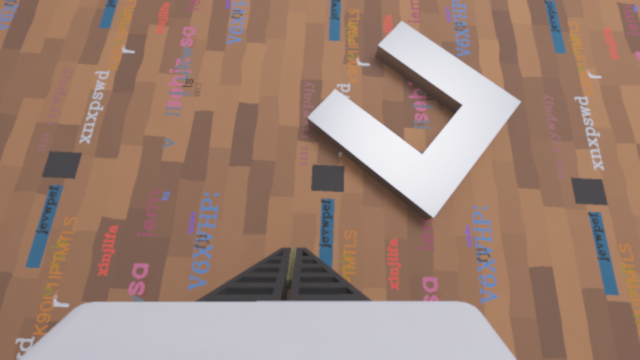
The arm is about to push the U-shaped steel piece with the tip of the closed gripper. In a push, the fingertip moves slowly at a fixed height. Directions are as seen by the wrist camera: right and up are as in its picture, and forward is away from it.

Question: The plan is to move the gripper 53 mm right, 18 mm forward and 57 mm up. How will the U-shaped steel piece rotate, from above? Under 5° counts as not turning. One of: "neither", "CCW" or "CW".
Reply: neither

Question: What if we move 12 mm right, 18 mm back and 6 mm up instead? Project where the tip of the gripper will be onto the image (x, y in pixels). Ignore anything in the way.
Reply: [315, 247]

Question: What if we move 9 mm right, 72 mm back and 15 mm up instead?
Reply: [304, 260]
